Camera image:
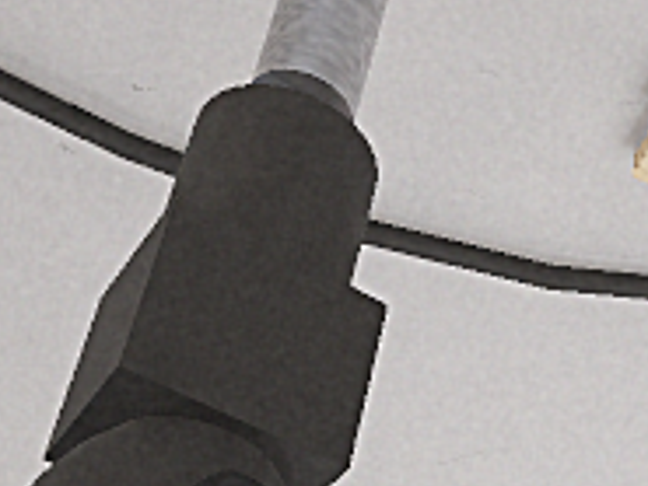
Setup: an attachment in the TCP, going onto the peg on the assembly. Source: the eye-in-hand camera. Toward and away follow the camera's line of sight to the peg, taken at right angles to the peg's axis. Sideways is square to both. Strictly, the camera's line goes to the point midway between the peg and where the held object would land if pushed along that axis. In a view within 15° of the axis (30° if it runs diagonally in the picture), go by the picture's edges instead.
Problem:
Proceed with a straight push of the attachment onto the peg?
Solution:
Yes. It's lined up and straight, so slide it straight on.
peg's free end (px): (300, 110)
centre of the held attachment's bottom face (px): (288, 152)
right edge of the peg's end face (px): (352, 130)
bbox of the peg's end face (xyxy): [247, 69, 353, 149]
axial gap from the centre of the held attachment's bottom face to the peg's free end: 6 mm
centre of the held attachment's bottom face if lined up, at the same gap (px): (288, 152)
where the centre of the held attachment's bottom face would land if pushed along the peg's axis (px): (300, 110)
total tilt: 0°
